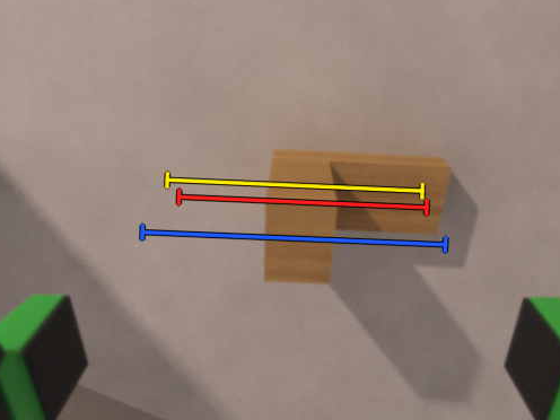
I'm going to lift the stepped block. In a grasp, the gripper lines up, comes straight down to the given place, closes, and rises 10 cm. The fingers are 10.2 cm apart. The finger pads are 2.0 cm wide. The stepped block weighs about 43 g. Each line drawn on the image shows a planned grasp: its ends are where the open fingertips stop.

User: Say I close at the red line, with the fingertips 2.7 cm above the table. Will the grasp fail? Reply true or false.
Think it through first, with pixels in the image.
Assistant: Open fingertips: [179, 196] and [426, 207]
Way in: clear.
The fingers overlap it by 3.6 cm from their tips.
Width at the pads: 2.3 cm
Once gripped, the pads press on it head-on.
Weight: about 43 g
Center of mass: [329, 203], 1.3 cm horizontally from the middle of where it's gripped
The pads can hold that.
Answer: false
